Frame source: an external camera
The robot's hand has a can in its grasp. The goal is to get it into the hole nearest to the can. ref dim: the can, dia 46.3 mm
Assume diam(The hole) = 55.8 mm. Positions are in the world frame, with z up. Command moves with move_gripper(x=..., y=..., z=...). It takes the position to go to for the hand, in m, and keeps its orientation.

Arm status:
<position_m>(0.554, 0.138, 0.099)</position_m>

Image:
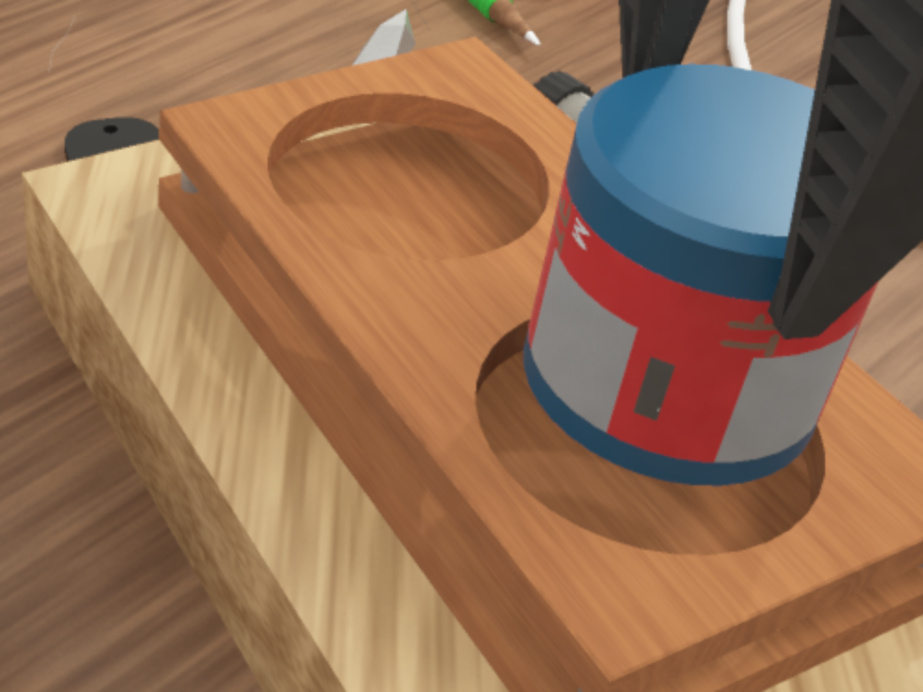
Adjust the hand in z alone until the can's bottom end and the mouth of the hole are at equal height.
move_gripper(x=0.554, y=0.138, z=0.094)

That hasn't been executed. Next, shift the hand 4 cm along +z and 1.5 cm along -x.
move_gripper(x=0.539, y=0.138, z=0.139)
